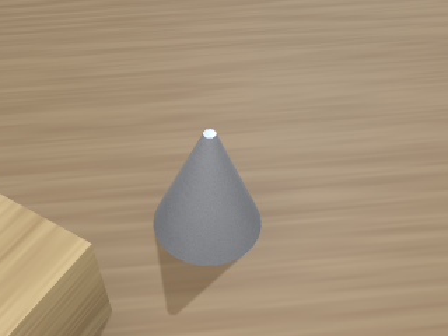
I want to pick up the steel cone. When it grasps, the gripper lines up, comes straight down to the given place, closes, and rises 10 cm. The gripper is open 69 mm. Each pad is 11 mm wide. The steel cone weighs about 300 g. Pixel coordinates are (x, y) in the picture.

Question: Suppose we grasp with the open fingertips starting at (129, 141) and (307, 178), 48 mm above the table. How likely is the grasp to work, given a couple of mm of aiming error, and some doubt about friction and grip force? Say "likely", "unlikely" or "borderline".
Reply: borderline
